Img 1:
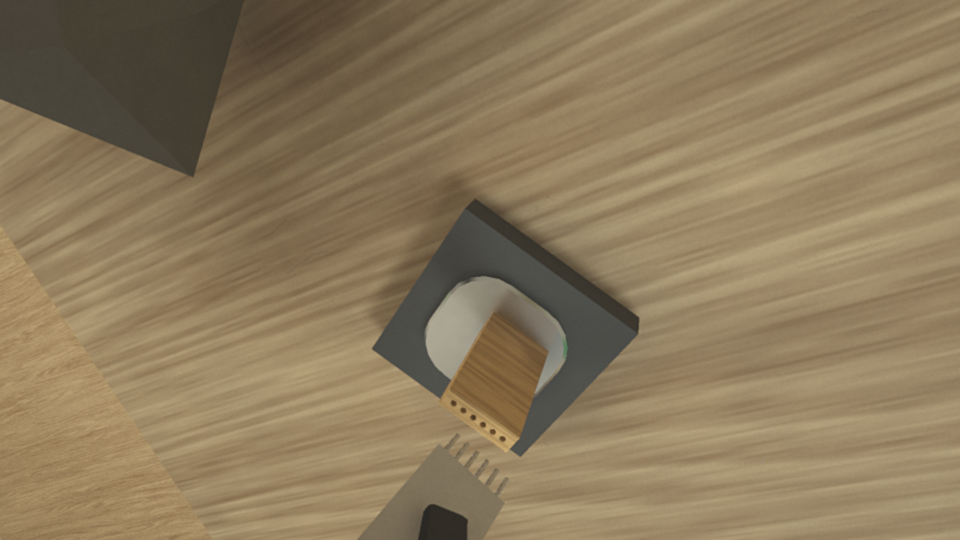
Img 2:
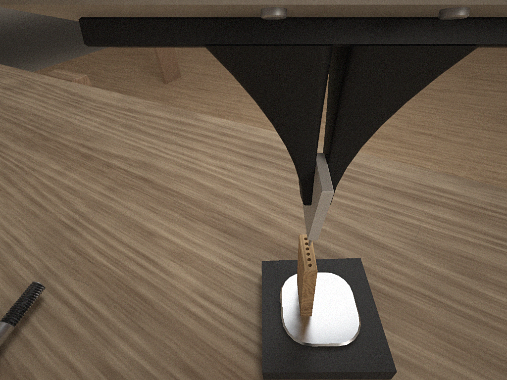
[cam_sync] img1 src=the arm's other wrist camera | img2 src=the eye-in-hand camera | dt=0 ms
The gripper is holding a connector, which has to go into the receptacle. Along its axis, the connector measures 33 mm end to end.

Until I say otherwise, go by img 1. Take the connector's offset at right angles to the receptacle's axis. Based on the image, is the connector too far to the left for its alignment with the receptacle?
No
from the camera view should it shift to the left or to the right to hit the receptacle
to the left
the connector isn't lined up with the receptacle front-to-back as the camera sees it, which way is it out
back, away from the camera
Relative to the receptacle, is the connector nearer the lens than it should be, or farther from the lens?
Farther
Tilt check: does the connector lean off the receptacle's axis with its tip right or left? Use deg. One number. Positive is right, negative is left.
+9.8
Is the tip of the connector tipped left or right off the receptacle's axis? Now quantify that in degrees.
9.8 deg right
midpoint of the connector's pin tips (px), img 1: [482, 457]
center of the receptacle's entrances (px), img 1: [477, 421]
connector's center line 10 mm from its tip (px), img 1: [458, 489]
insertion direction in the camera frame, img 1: [0.27, -0.37, 0.89]
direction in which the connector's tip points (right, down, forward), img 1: [0.43, -0.33, 0.84]
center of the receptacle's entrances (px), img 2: [307, 251]
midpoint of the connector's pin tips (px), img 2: [307, 230]
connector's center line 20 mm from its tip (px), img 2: [315, 198]
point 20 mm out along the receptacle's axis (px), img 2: [310, 216]
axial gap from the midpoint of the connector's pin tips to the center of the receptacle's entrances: 8 mm
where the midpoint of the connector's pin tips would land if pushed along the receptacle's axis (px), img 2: [306, 243]
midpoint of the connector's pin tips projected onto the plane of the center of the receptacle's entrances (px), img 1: [492, 431]
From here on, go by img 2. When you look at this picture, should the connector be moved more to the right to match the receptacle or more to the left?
right
